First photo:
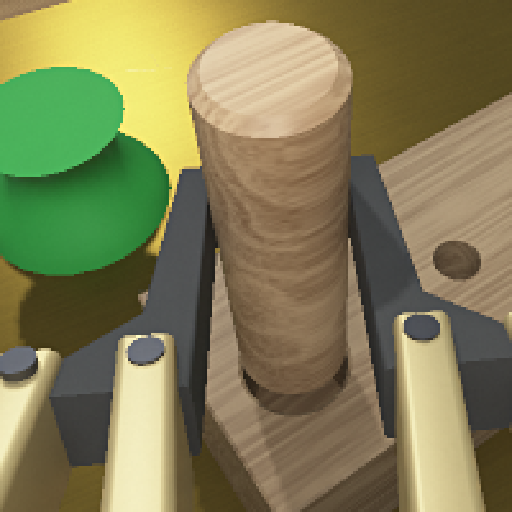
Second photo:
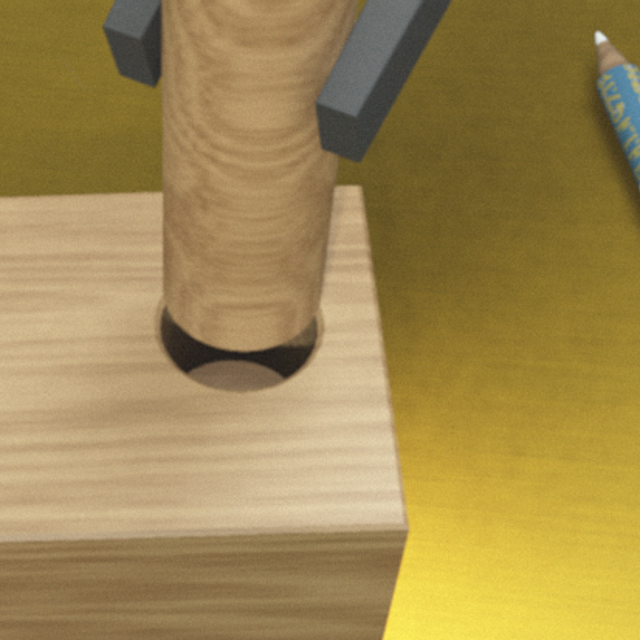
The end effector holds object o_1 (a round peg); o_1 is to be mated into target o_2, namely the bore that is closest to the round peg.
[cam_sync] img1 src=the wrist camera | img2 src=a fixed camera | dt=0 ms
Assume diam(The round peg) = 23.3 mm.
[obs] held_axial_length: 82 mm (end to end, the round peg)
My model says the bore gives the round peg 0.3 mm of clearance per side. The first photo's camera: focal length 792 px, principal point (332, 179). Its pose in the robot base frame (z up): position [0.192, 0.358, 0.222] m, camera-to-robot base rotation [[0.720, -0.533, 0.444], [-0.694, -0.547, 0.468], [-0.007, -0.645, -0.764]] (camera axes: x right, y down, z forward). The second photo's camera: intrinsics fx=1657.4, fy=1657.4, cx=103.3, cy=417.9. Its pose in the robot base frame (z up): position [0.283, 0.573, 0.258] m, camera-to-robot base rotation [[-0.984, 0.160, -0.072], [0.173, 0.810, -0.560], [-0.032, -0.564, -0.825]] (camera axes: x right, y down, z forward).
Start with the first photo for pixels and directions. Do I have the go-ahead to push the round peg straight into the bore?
Yes. It's lined up and straight, so guide it straight in.
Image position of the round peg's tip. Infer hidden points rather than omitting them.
(293, 347)
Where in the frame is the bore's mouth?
(295, 361)
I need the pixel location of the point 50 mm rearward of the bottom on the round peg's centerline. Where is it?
(280, 208)
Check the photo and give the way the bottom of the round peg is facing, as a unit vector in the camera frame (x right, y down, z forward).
[0.00, 0.64, 0.77]
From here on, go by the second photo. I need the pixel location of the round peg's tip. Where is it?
(241, 296)
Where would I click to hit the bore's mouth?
(238, 323)
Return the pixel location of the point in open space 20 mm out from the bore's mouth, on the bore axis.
(244, 236)
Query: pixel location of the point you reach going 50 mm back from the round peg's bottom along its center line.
(257, 38)
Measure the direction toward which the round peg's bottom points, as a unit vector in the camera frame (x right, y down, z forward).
[0.03, 0.57, 0.82]
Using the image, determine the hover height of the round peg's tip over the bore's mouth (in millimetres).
6 mm
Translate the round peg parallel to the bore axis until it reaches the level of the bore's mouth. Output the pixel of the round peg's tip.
(239, 323)
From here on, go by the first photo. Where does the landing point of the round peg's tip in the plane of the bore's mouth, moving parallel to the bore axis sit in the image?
(294, 361)
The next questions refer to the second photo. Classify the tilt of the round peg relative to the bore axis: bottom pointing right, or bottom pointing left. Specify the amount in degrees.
0°
